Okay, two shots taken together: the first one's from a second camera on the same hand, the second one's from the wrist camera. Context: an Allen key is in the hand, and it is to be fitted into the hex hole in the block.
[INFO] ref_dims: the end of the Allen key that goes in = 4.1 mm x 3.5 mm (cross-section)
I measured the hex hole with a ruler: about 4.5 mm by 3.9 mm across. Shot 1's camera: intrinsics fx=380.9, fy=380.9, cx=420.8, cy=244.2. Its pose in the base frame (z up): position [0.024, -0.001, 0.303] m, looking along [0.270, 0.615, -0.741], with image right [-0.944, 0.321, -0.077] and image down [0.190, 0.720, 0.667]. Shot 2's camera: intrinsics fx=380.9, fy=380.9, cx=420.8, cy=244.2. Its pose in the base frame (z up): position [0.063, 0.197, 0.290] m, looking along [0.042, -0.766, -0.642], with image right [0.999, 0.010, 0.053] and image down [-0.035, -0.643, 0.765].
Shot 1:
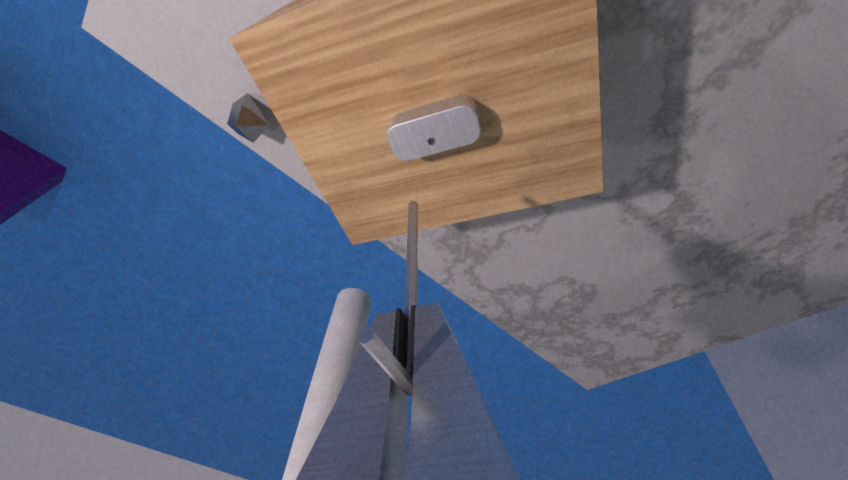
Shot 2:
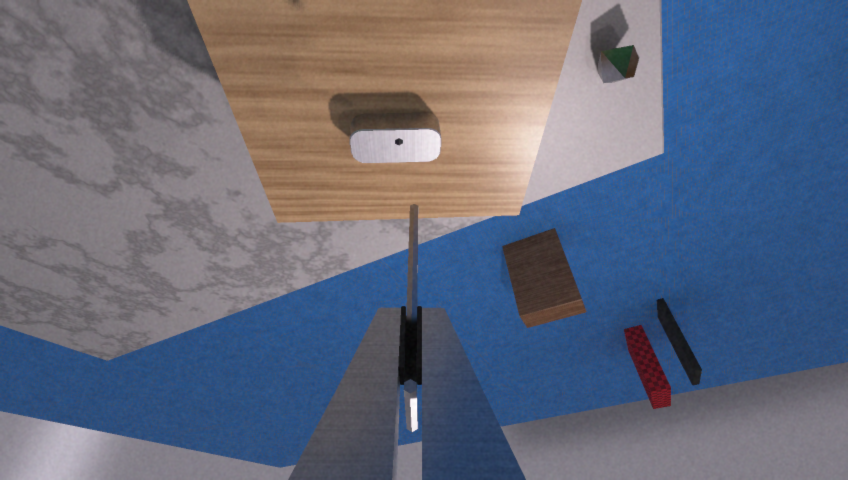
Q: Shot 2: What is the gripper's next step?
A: Swing the Allen key's tail end 3° to the right and 5° further from the camera, pivoting on its tip. Shift the Allen key 5.7 mm to the left and 1.7 mm further from the camera. Then push it straight in.
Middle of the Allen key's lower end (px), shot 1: (413, 203)
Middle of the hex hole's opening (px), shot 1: (431, 141)
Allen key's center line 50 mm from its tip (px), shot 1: (411, 300)
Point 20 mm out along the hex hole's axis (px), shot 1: (429, 161)
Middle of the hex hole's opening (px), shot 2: (398, 141)
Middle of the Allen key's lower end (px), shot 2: (414, 207)
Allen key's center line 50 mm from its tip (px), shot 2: (412, 303)
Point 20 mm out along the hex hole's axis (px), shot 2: (399, 166)
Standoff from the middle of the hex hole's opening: 49.5 mm
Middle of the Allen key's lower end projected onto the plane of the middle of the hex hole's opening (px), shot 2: (410, 138)
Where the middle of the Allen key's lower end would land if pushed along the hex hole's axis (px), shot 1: (422, 147)
